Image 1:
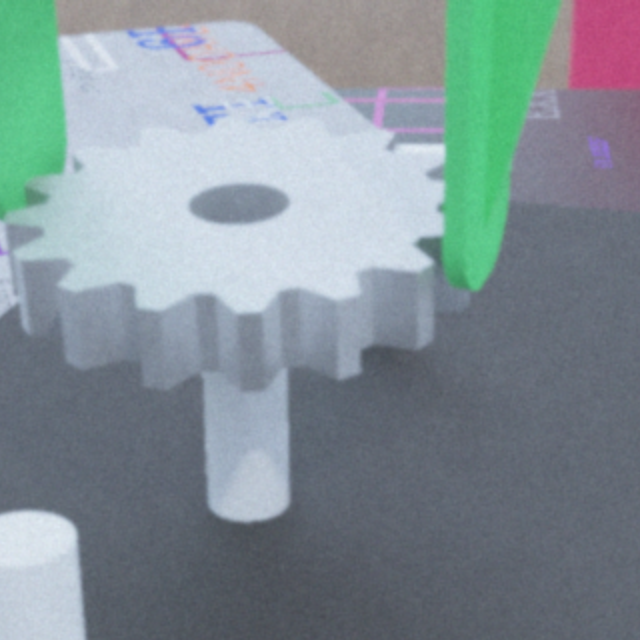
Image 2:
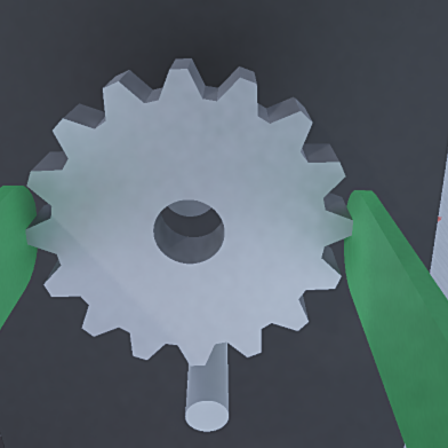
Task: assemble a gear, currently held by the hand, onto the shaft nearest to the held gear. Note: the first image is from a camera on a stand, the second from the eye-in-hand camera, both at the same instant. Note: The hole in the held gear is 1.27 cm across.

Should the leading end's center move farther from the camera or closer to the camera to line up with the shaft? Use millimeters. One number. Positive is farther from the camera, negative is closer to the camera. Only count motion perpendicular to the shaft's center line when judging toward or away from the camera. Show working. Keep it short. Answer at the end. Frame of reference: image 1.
Image 1: leading end at (242, 277), shaft at (243, 304)
Image 2: leading end at (192, 208), shaft at (189, 193)
Let g be the gap along the axis, d the offset away from image 1's camera, and s the offset to the right in image 1
s ≈ 0.0 mm
In image 1 it looks 3.4 mm out along the axis: 0.93 g + 0.37 d = 3.4
In image 2 it looks 2.9 mm out along the axis: 0.48 g + 0.76 d + 0.43 s = 2.9
Solving: g = 2.9 mm, d = 2.0 mm
=> -2.0
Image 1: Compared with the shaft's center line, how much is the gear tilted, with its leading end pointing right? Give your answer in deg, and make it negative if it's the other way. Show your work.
Leading end at (242, 277)
10 mm back along its center line: (239, 205)
If it were straight, that would be at (240, 202)
The difference has a component of 1.4 px left
At about 8.04 px/mm, that's 1.4 / 8.04 = 0.2 mm
Its back end leans asin(0.2 / 10) = 1° that way, so its leading end points right
=> 1
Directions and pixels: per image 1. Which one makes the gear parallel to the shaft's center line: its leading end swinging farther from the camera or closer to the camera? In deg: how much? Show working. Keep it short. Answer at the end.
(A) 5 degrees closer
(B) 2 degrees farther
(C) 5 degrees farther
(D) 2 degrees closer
If it were straight, the gear would be seen about 69° from end-on
It's seen about 64° from end-on
Its back end leans 69 - 64 = 5° closer to the camera, so its leading end points farther from the camera
=> A
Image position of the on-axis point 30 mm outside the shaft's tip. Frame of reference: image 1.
(236, 69)
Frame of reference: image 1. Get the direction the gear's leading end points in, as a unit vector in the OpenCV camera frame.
[0.05, 0.84, 0.54]
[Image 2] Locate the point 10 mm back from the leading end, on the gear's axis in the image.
(189, 232)
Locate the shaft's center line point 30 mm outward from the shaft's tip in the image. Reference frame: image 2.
(180, 290)
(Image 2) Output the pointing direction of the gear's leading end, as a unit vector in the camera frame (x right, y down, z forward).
[0.00, -0.34, 0.94]
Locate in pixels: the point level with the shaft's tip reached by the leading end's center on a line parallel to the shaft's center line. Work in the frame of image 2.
(193, 200)
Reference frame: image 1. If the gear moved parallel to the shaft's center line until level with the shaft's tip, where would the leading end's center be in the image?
(243, 299)
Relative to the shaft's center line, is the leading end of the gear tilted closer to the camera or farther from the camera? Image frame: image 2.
farther
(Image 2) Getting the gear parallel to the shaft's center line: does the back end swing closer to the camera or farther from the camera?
farther
